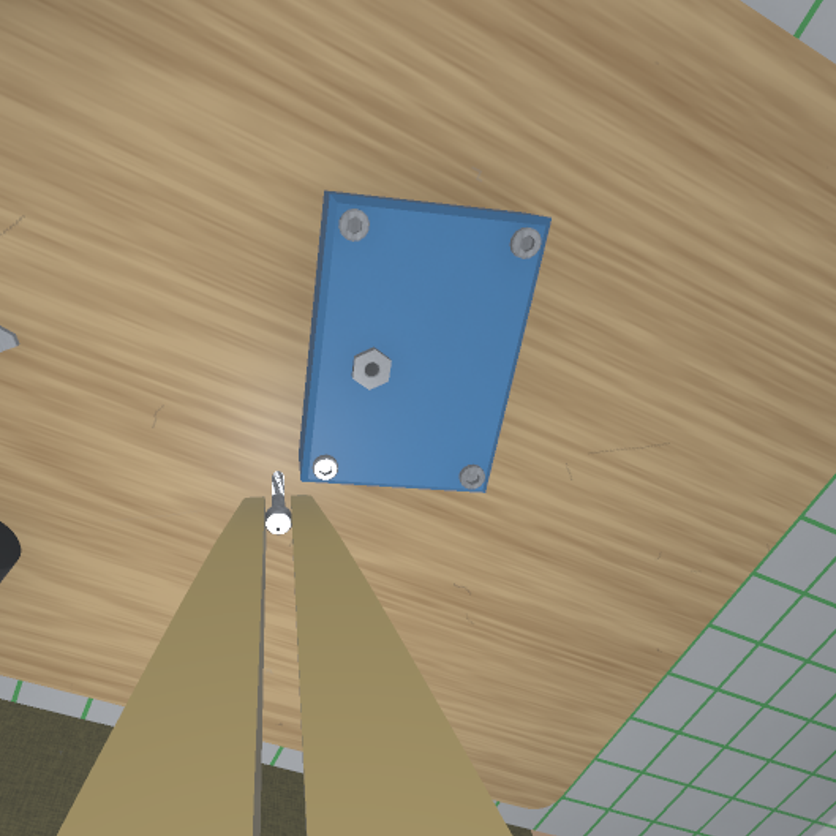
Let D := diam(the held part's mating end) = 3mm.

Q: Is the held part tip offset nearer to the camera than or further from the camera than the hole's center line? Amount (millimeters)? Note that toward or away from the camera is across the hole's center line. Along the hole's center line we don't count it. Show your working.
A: Tip at (278, 476), hole at (372, 370)
Gap along the axis ≈ 1.5 mm
Pushed straight in, it lands at (278, 473)
Its miss has a component of 84.2 px further from the camera
Scale that way ≈ 3.93 px/mm
Offset = 84.2 / 3.93 = 21.4 mm
=> further, 21.4 mm
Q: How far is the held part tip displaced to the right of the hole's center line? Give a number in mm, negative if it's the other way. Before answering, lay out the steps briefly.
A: Tip at (278, 476), hole at (372, 370)
Gap along the axis ≈ 1.5 mm
Pushed straight in, it lands at (278, 473)
Its miss has a component of 111.5 px to the left
Scale that way ≈ 4.25 px/mm
Offset = 111.5 / 4.25 = 26.2 mm
=> -26.2
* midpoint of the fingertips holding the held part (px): (278, 507)
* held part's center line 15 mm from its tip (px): (278, 507)
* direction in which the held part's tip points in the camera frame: [-0.07, -0.42, 0.90]
